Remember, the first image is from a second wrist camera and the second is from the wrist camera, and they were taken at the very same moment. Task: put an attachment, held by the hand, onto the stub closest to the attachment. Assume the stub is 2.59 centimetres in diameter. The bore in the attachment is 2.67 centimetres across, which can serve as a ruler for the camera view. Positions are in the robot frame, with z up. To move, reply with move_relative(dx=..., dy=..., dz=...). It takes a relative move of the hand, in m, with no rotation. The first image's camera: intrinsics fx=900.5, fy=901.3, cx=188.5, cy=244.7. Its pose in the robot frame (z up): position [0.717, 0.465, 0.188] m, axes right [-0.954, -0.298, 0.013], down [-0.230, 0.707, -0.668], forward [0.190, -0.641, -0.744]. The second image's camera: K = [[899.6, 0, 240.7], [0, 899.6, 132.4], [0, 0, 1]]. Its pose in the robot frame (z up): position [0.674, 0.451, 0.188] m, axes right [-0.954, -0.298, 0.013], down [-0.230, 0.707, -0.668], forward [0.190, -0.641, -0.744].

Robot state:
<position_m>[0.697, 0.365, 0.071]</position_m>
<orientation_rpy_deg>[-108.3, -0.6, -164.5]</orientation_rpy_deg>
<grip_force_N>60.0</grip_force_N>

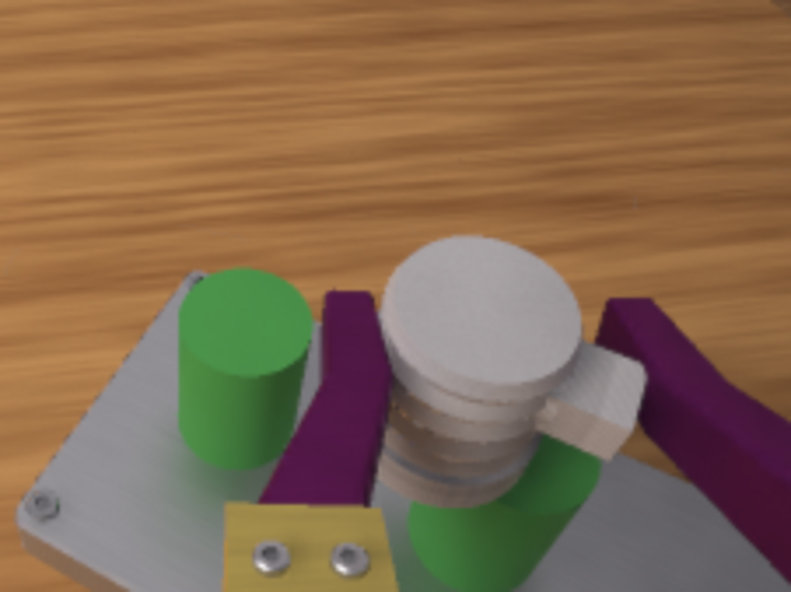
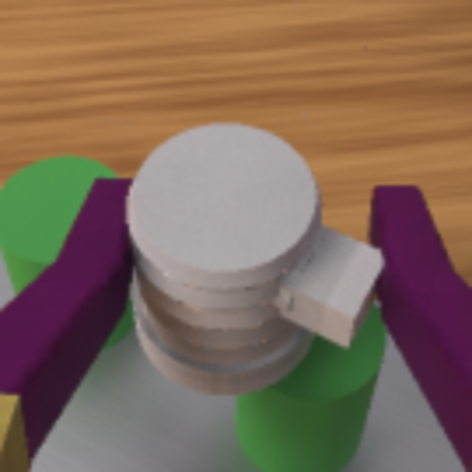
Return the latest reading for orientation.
[-108.3, -0.6, -164.5]
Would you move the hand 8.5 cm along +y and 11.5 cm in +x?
move_relative(dx=0.115, dy=0.085, dz=0.000)
